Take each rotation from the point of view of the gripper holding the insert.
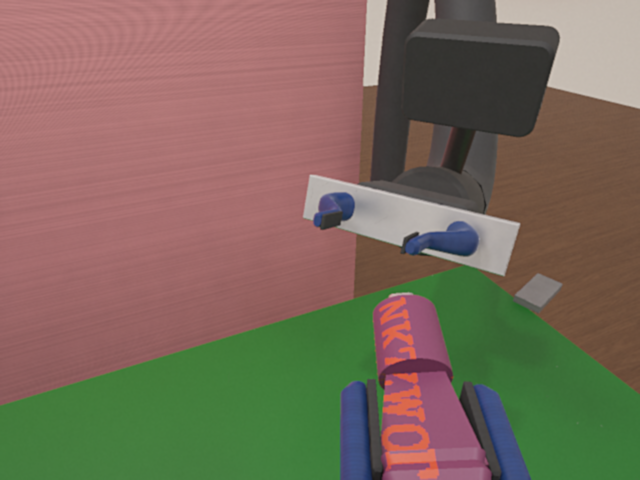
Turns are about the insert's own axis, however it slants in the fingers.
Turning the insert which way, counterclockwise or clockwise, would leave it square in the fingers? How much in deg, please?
clockwise, 8 deg
